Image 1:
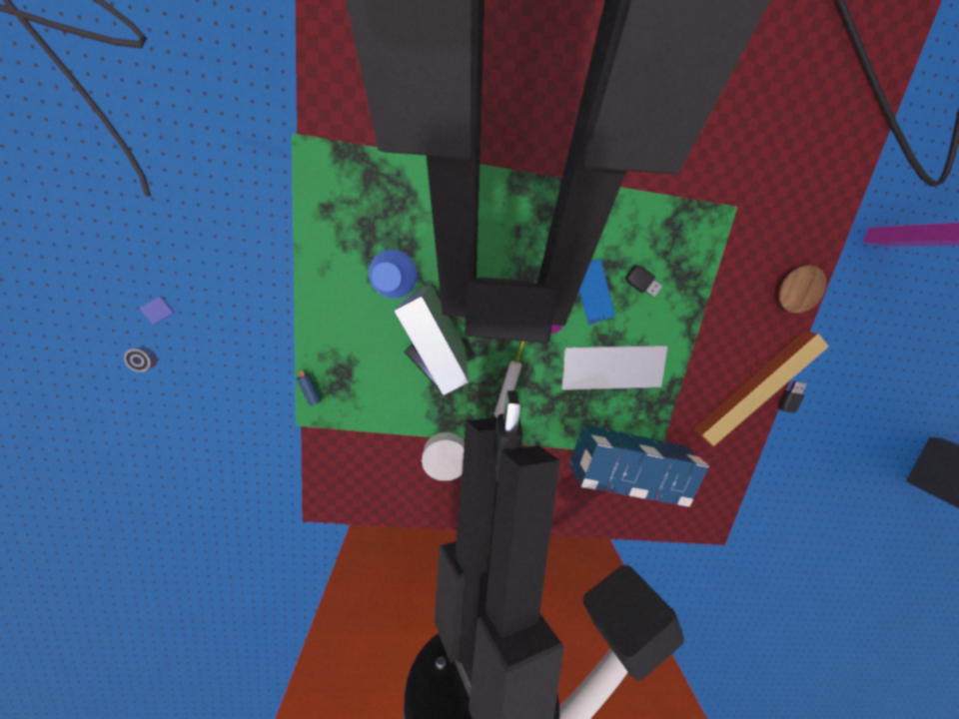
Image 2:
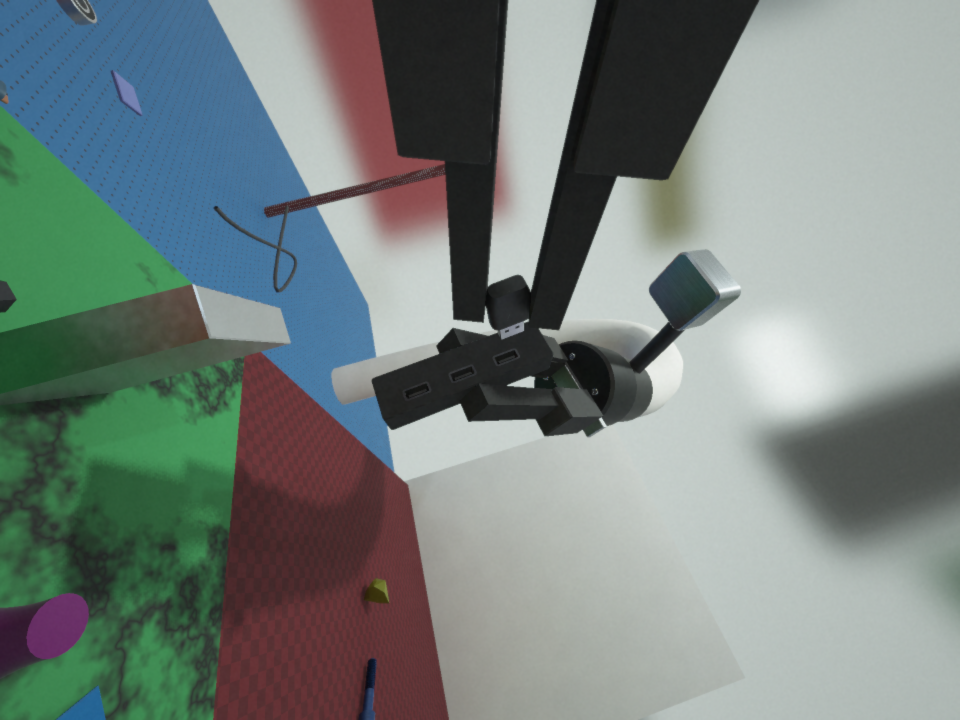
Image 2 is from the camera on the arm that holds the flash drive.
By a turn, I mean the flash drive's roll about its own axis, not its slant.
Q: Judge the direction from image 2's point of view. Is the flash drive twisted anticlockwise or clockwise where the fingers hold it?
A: anticlockwise
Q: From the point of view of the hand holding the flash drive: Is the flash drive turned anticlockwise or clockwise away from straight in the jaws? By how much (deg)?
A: anticlockwise, 26 degrees
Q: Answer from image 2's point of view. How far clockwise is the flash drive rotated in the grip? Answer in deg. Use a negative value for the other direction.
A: -26
